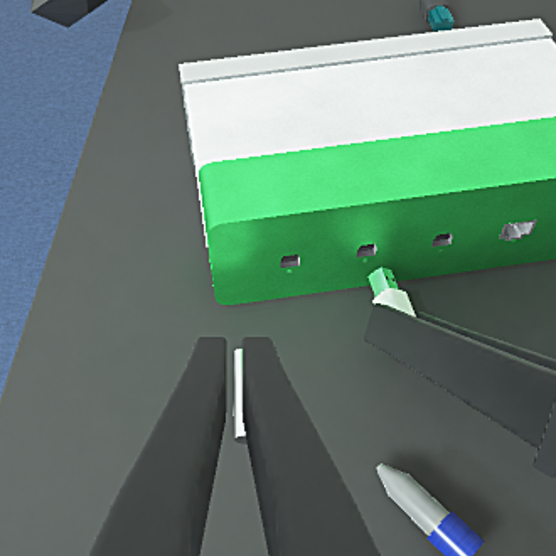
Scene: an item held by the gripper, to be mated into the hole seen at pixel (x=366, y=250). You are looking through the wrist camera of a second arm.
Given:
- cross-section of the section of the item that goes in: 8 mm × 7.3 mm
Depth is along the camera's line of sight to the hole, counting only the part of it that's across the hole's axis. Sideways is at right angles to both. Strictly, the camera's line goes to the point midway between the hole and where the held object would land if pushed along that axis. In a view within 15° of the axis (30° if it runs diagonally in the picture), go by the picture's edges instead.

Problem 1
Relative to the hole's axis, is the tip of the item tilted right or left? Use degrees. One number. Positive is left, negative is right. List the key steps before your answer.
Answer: Tip at [380, 273]
10 mm back along its center line: [387, 292]
If it were straight, that would be at [387, 291]
The difference has a component of 0.5 px right
At about 2.45 px/mm, that's 0.5 / 2.45 = 0.2 mm
Its tail end leans asin(0.2 / 10) = 1° that way, so its tip points left
Answer: 1

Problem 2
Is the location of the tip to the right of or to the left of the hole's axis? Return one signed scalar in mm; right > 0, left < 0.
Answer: 2.2

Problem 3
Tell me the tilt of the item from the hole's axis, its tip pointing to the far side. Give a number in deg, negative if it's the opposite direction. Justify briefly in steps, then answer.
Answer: If it were straight, the item would be seen about 55° from end-on
It's seen about 58° from end-on
Its tail end leans 58 - 55 = 3° to the far side, so its tip points to the near side
Answer: -3

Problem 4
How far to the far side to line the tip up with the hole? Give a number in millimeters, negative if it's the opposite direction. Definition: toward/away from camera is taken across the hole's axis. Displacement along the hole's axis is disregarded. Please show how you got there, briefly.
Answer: Tip at [380, 273], hole at [366, 250]
Gap along the axis ≈ 4.9 mm
Pushed straight in, it lands at [377, 264]
Its miss has a component of 16.5 px to the far side
Scale that way ≈ 1.4 px/mm
Offset = 16.5 / 1.4 = 11.8 mm
Answer: -11.8

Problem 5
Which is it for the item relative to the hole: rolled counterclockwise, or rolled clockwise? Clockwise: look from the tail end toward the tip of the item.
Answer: clockwise

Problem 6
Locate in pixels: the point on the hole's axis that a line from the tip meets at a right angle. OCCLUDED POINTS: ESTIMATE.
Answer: [369, 259]
